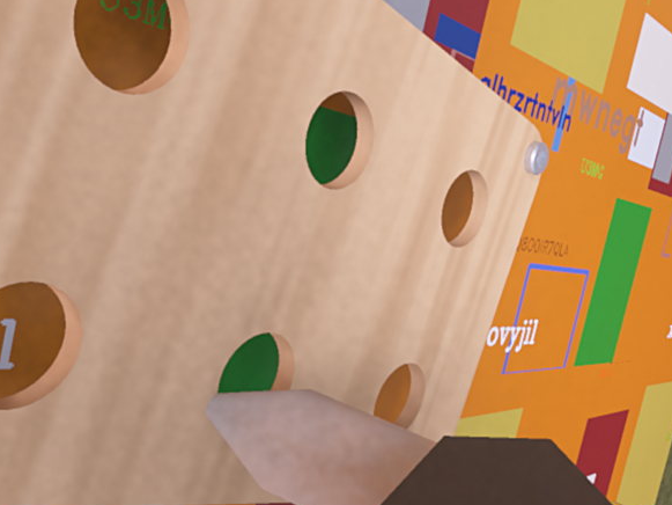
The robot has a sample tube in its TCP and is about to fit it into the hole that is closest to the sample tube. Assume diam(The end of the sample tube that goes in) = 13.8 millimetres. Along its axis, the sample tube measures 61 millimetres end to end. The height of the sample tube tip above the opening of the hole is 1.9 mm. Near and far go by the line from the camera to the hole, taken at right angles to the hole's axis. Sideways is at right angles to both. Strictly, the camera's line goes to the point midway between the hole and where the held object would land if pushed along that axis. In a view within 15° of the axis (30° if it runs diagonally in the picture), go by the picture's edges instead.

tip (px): x=215, y=405
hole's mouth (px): x=257, y=380
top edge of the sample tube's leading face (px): x=221, y=393
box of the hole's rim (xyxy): [217, 332, 294, 428]
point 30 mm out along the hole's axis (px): x=422, y=454
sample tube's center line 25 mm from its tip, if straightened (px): x=354, y=473

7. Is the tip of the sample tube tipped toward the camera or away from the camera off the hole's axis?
toward

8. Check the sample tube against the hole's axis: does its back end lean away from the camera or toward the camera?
away

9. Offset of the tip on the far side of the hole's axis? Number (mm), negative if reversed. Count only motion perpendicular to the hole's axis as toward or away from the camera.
-7

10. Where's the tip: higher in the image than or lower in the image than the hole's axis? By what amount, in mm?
lower, 5 mm

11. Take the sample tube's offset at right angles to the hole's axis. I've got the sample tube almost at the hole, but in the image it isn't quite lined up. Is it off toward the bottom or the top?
bottom
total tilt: 10°
